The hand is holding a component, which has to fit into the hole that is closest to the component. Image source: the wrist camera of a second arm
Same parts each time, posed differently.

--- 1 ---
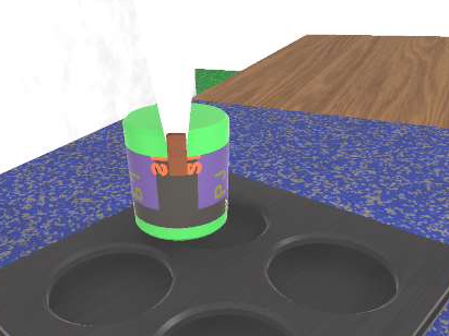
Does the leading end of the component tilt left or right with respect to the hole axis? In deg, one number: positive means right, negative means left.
-1.6

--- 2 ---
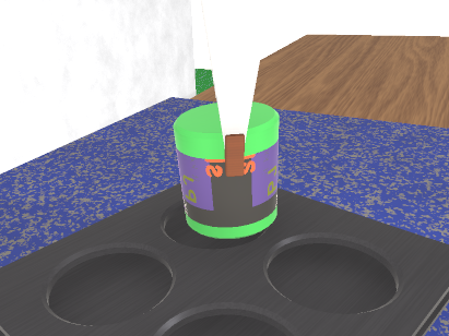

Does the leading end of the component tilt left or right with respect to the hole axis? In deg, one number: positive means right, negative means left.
2.9
